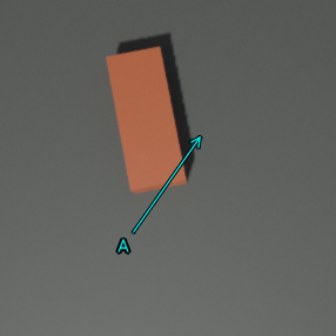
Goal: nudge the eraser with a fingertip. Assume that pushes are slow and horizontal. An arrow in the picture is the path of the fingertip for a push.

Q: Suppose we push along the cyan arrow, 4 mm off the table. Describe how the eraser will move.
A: It slides, and turns counterclockwise by about 40° (seen from above).
